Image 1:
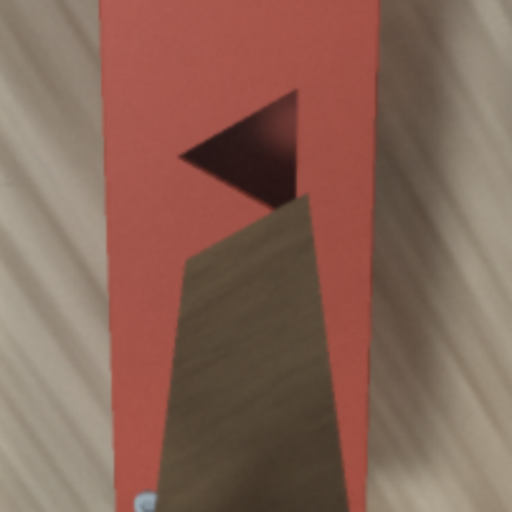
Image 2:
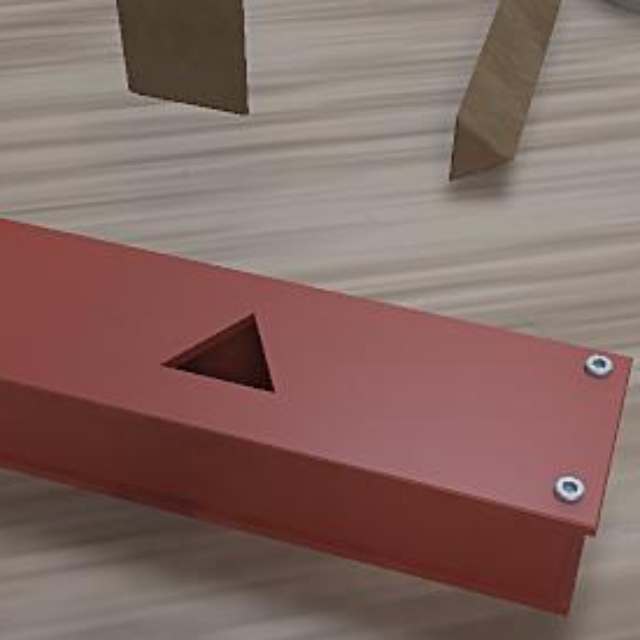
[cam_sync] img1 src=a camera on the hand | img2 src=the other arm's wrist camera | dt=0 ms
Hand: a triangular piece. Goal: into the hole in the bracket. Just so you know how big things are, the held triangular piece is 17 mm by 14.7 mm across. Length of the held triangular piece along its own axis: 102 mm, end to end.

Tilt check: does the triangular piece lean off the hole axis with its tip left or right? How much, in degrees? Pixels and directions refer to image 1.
0 deg
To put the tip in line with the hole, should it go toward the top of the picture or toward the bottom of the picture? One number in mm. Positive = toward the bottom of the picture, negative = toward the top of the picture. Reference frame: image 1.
-0.5
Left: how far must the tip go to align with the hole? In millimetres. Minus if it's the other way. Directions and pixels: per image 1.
0.9
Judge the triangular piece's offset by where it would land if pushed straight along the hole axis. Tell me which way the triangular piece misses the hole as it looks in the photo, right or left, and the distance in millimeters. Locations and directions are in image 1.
Right, 0.9 millimeters
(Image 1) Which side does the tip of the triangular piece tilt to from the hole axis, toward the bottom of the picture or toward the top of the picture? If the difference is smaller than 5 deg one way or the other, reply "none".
none
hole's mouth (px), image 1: (256, 157)
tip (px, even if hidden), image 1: (266, 258)
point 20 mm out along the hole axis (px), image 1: (257, 192)
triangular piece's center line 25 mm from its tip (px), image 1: (268, 330)
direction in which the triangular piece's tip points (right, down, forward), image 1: [0.00, -0.34, 0.94]
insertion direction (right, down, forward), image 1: [0.00, -0.34, 0.94]
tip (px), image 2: (202, 89)
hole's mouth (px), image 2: (229, 356)
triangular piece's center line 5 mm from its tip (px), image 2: (199, 52)
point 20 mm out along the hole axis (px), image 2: (222, 258)
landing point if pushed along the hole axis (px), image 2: (224, 359)
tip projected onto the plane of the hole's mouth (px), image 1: (263, 160)
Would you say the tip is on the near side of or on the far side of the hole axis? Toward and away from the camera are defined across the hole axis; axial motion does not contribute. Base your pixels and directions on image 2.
near side
